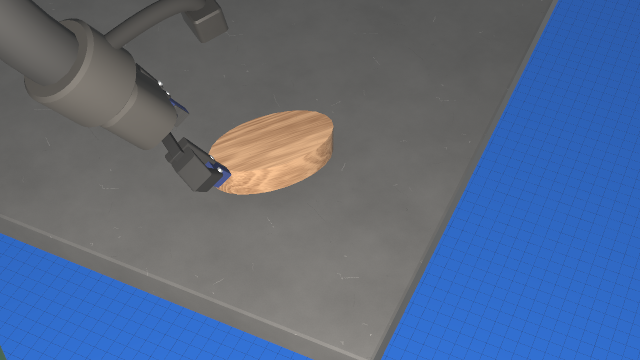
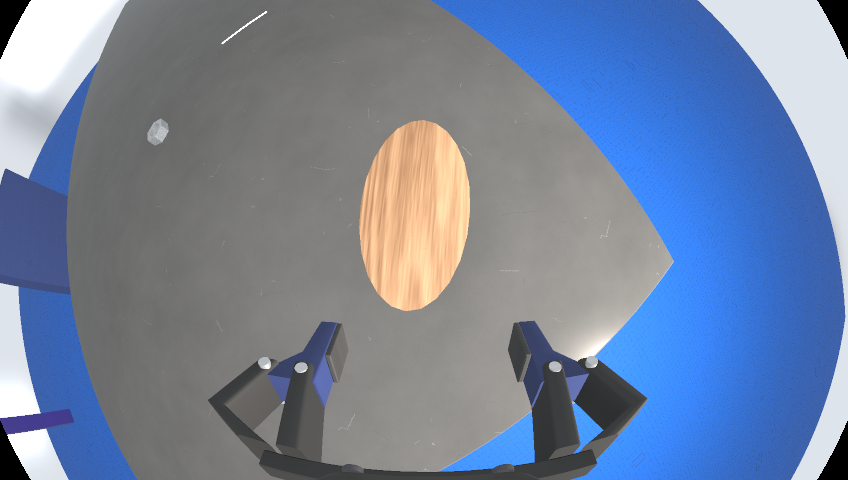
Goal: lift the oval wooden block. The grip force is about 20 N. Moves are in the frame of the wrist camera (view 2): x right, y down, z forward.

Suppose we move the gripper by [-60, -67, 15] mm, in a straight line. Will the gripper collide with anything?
No.

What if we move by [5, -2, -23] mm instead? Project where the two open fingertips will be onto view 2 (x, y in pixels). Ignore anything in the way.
[341, 352] and [540, 349]

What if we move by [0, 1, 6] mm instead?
[349, 335] and [506, 335]

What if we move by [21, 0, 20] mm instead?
[398, 325] and [537, 320]

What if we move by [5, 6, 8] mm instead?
[361, 345] and [515, 343]
